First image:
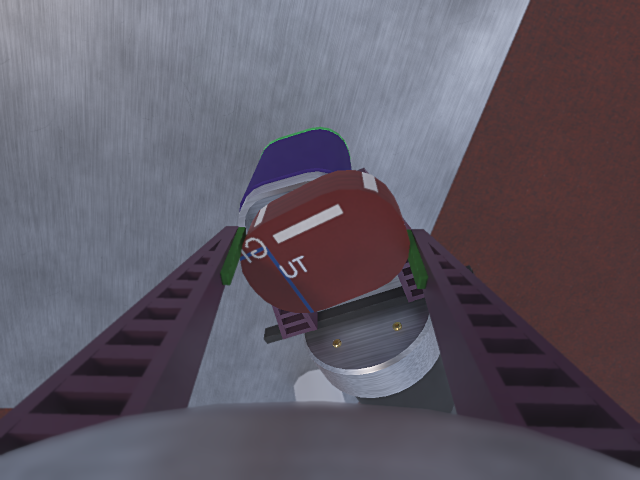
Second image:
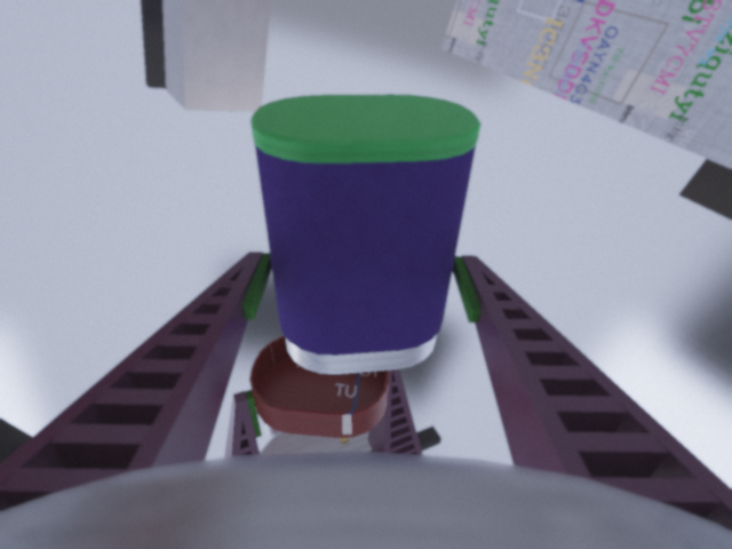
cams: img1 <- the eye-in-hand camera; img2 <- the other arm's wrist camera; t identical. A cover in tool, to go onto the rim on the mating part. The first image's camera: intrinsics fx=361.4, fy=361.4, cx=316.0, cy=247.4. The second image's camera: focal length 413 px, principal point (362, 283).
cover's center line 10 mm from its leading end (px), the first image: (323, 250)
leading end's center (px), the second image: (320, 369)
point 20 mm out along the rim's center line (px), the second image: (359, 374)

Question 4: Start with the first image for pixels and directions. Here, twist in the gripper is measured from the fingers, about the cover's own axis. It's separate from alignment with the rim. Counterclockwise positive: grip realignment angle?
-29°

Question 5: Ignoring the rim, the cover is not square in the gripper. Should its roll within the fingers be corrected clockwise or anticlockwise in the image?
Clockwise

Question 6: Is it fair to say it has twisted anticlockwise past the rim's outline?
Yes

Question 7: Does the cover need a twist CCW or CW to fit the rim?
It needs a 12° twist CW.
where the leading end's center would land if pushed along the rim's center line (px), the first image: (324, 200)

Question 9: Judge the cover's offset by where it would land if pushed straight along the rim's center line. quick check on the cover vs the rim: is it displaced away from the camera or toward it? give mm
toward the camera, 11.1 mm

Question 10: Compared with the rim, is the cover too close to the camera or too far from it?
Too close
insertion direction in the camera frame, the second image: [0.02, -0.79, -0.61]
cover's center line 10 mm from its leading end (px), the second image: (321, 387)
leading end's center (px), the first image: (324, 233)

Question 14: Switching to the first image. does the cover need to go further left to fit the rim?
yes

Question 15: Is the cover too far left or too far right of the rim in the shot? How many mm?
Right, 10.0 mm
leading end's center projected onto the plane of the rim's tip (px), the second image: (316, 320)
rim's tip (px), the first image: (296, 223)
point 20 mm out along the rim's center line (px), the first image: (292, 253)
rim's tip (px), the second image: (360, 332)

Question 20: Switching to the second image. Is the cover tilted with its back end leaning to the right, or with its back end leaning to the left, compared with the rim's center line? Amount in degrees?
0°

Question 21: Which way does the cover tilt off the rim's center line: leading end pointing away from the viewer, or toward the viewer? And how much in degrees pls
1° toward
